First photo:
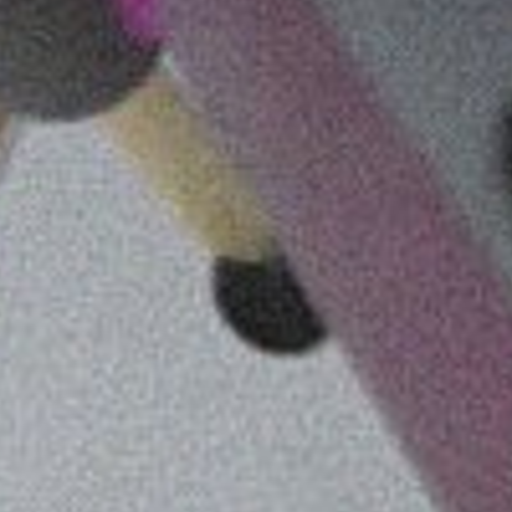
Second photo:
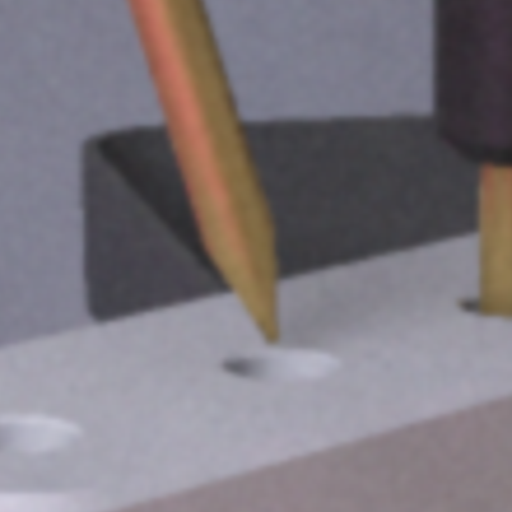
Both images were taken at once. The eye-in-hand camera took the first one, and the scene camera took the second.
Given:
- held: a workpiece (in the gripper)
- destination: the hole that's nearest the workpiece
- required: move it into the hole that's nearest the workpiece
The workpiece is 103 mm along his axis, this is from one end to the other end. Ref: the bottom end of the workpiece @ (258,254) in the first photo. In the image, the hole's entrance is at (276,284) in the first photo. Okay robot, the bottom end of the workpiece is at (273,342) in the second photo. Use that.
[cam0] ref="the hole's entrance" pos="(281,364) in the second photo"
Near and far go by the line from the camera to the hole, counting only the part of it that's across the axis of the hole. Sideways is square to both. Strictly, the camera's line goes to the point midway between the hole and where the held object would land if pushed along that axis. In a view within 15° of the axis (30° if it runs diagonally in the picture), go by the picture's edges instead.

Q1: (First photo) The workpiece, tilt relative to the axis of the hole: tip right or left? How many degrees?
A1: 19° right

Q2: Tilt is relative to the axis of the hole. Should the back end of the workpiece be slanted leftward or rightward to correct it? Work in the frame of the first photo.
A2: It should be slanted rightward.

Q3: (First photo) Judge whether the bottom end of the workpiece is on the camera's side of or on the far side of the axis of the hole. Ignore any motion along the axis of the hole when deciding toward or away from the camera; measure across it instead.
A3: far side

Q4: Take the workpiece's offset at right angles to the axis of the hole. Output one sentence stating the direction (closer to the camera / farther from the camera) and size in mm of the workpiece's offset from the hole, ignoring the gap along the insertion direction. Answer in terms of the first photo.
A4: The workpiece is 0.9 mm farther from the camera.

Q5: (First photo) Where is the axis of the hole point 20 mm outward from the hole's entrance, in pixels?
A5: (303,192)

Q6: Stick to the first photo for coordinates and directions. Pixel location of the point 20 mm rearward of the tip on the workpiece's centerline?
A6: (169,142)

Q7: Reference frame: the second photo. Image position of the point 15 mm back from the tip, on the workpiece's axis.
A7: (211,145)

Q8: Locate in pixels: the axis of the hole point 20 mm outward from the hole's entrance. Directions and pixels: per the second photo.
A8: (279,93)

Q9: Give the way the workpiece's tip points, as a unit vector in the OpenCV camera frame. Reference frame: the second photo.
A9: [0.28, 0.92, 0.28]

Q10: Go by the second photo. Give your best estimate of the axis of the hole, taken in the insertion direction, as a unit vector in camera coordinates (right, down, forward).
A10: [-0.02, 0.91, 0.42]

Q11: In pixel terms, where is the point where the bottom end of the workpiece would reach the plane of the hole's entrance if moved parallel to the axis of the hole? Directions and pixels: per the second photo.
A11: (273,358)

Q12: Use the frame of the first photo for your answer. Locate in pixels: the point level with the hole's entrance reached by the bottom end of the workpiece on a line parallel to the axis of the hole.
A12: (257,260)

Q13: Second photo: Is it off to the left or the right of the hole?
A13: left

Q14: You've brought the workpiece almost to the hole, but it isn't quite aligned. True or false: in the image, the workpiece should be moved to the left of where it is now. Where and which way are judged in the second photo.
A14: False
